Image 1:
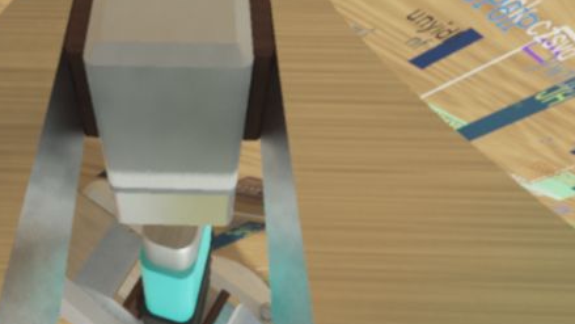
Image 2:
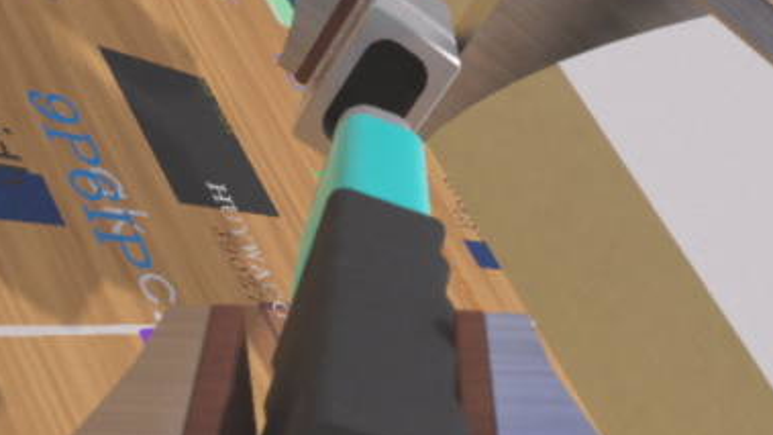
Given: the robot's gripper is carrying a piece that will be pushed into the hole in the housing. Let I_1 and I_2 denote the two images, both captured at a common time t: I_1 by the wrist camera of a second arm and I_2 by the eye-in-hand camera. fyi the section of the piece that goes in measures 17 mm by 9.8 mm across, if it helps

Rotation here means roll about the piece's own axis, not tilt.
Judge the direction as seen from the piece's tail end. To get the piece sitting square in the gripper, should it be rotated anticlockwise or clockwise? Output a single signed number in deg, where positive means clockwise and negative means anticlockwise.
-19
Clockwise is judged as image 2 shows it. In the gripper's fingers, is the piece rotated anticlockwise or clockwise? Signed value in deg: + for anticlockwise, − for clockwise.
-19
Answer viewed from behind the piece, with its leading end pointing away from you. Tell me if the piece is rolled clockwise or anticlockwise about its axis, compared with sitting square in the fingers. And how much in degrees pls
19° clockwise
